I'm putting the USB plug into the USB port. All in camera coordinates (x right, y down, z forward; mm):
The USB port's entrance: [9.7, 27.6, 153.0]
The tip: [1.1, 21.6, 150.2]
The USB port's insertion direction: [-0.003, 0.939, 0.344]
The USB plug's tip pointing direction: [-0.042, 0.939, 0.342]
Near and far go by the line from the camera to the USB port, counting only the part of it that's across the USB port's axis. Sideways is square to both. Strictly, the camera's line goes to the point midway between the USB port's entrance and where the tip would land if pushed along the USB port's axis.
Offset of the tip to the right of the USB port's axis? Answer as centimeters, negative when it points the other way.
-0.86
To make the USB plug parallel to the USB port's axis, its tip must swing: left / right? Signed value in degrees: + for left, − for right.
-2
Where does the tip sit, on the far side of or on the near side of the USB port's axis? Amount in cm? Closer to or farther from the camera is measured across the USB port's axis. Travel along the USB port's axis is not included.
near side, 0.09 cm
